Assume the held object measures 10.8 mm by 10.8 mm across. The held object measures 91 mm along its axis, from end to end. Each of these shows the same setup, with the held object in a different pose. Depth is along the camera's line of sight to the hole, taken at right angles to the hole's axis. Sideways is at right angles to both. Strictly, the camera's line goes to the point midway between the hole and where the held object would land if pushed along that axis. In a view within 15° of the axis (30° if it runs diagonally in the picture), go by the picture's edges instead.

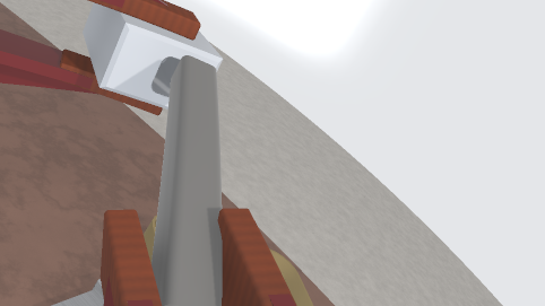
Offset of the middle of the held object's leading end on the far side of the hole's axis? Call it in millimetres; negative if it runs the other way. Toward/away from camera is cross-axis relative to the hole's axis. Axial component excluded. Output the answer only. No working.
-2.1

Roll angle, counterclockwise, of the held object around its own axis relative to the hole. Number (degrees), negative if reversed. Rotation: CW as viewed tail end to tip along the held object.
1

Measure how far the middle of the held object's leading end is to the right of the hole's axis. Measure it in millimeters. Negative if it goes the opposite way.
5.0

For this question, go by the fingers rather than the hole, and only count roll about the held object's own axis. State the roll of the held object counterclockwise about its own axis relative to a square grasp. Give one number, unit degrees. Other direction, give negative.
-17

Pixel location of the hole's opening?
[175, 79]

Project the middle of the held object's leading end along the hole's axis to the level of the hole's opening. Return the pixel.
[186, 65]

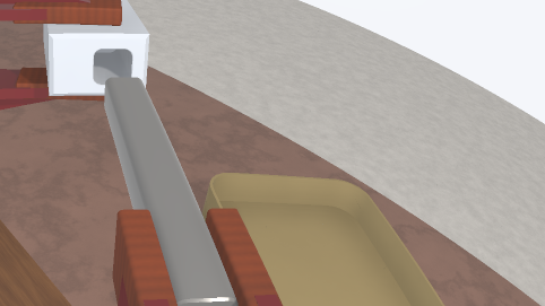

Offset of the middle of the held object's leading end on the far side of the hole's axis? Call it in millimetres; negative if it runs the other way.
0.0

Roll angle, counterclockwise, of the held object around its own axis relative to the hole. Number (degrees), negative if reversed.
0

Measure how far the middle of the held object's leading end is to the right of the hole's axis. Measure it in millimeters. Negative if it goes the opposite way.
0.0

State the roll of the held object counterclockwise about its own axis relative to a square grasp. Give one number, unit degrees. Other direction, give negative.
0

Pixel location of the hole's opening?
[112, 67]

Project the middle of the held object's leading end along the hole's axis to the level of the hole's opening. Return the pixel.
[112, 67]

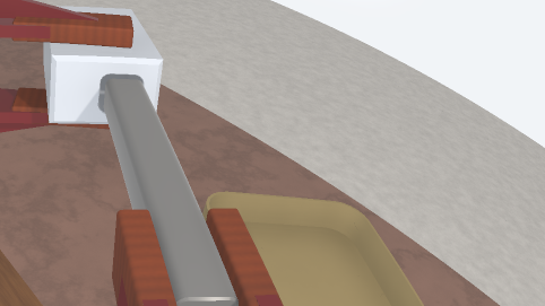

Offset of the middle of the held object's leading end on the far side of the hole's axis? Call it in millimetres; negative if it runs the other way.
0.2

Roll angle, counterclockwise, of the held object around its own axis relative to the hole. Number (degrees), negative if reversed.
0

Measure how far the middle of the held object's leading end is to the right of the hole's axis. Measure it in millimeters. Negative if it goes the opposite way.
0.4

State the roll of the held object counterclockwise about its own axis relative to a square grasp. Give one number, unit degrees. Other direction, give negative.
-2

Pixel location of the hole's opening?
[120, 94]

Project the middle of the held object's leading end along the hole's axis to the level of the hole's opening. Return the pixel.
[122, 94]
